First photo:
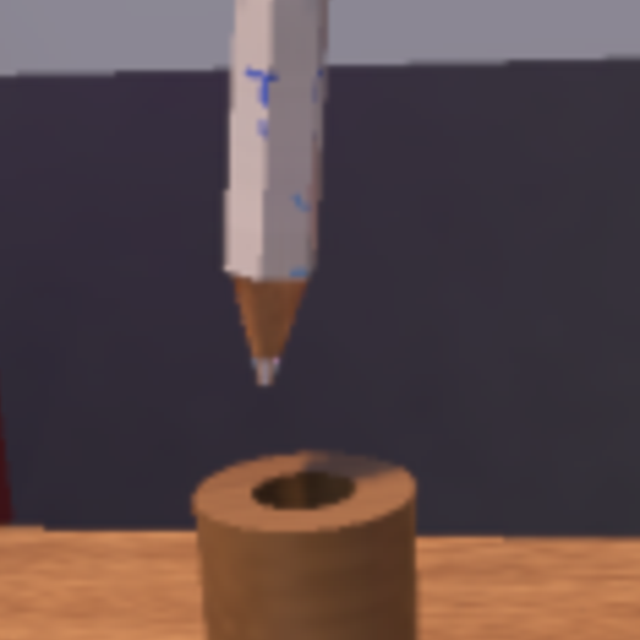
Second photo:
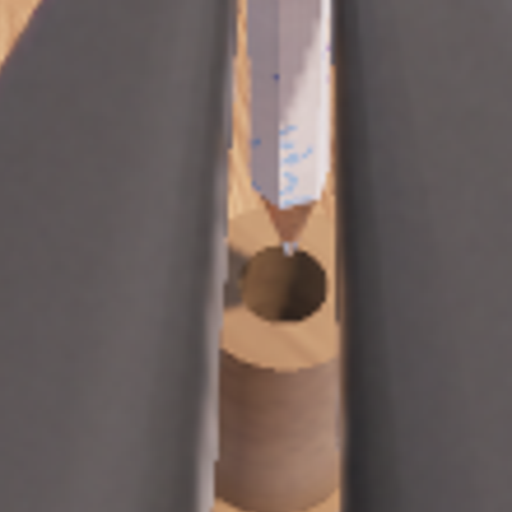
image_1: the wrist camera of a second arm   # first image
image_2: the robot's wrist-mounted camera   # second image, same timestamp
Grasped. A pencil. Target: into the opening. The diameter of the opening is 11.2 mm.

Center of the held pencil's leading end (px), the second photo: (289,251)
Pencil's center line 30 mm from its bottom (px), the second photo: (288,58)
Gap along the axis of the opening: 11 mm
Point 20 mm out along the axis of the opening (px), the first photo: (294,302)
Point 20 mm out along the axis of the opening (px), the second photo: (290,176)
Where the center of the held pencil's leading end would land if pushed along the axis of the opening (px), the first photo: (271,487)
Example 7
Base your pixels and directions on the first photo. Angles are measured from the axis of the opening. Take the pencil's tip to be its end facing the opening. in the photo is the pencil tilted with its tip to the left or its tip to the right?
left
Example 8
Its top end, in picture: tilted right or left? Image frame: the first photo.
right
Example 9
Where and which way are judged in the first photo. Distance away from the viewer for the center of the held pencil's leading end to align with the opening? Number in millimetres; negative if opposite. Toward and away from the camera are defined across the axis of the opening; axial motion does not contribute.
-2
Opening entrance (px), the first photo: (304,490)
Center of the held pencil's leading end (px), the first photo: (265,384)
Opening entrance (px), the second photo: (283,284)
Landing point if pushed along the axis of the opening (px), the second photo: (285,311)
